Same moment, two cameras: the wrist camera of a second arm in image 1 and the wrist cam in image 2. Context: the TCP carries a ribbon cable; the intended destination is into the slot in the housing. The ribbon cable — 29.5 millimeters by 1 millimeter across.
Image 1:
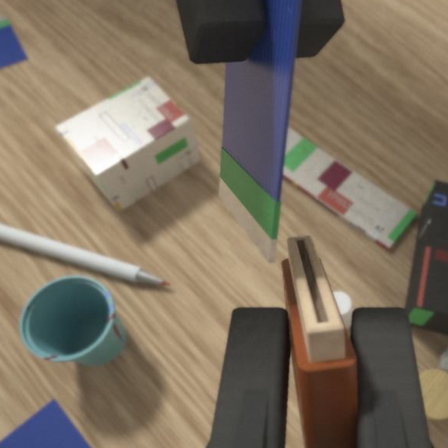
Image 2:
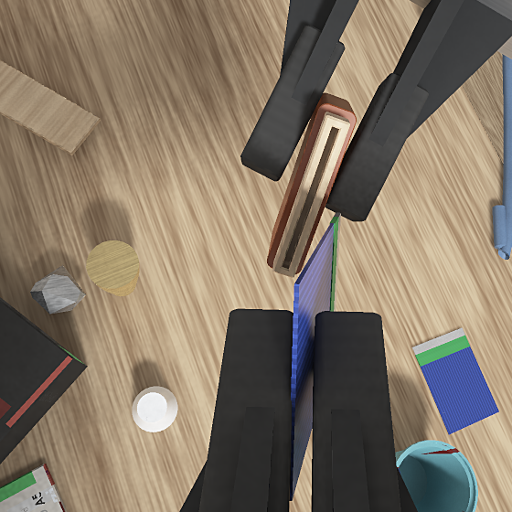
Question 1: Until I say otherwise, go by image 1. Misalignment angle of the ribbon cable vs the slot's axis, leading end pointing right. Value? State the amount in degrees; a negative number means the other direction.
-11
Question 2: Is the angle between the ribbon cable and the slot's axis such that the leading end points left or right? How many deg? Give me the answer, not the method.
11° left
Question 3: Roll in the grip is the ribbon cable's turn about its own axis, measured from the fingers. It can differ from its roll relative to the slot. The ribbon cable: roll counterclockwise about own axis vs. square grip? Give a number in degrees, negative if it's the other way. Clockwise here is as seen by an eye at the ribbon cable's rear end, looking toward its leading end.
-1
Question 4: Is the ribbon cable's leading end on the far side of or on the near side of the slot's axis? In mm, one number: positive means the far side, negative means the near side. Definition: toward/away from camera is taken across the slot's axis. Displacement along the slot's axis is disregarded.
13.3
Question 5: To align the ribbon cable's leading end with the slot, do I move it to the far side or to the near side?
near side
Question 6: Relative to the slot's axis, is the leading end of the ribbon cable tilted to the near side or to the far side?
far side
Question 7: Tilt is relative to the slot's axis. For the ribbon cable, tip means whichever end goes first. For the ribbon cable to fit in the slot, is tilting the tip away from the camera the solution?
No
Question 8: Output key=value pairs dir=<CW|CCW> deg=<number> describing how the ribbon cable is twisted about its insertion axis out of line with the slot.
dir=CCW deg=18
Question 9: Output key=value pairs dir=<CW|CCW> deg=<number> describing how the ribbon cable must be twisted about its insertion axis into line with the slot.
dir=CW deg=18
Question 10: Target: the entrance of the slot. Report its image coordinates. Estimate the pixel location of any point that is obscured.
[309, 272]
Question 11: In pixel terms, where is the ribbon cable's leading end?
[243, 224]
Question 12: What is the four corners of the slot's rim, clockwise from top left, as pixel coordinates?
[296, 239], [303, 238], [329, 320], [318, 322]
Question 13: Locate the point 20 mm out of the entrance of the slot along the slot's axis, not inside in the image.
[300, 144]
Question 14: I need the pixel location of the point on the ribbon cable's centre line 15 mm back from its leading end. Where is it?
[249, 140]
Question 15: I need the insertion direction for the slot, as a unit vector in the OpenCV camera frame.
[0.05, 0.90, 0.42]
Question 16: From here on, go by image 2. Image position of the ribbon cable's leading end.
[334, 285]
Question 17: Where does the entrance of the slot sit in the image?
[309, 202]
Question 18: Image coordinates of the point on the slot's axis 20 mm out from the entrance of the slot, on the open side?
[308, 238]
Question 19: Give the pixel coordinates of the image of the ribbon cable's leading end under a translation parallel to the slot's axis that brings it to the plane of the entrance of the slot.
[333, 276]
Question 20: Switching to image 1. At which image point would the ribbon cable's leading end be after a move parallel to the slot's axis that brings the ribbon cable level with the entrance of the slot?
[246, 247]
